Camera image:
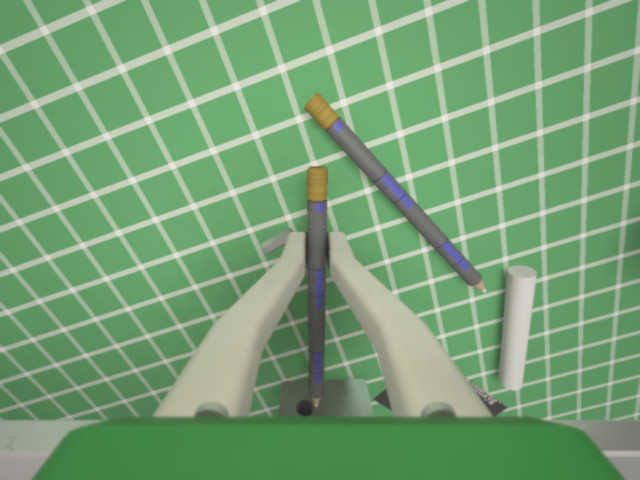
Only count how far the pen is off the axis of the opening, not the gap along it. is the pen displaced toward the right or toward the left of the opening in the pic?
toward the right

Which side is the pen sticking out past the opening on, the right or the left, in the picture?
right
